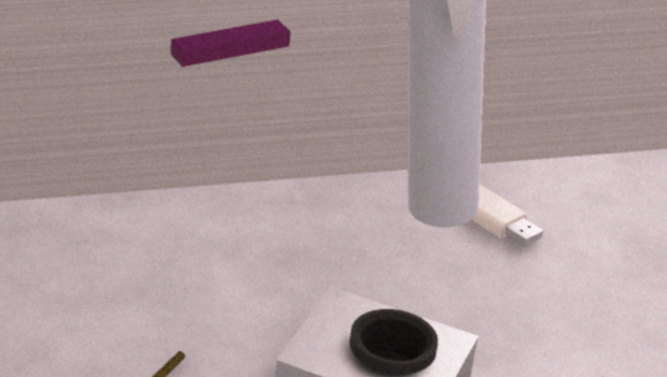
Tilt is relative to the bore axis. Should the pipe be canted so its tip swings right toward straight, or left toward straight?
Left

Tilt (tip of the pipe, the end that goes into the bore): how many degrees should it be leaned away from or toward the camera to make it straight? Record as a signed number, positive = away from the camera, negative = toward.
-6°

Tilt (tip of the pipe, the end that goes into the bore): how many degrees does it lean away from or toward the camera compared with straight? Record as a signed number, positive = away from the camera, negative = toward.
6°

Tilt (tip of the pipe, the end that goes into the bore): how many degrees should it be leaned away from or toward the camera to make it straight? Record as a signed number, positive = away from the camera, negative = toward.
-6°

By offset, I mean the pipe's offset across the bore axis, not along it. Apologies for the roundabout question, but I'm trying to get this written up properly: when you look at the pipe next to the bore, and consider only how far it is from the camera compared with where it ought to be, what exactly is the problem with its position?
It's too far from the camera

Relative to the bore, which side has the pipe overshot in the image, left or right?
Right

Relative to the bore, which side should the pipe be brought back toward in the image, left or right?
Left
